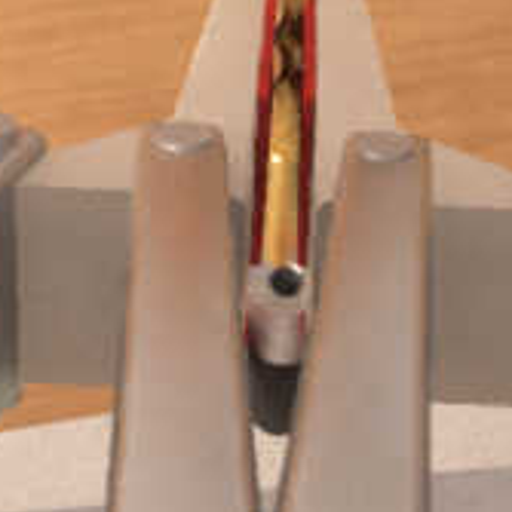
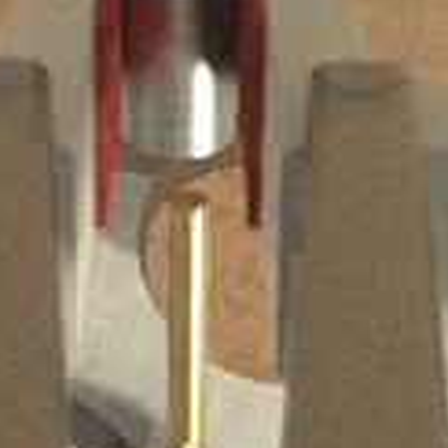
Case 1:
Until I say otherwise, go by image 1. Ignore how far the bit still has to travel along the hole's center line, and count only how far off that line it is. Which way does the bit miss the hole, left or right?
left

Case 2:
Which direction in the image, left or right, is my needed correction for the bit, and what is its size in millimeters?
Right, 1.1 mm
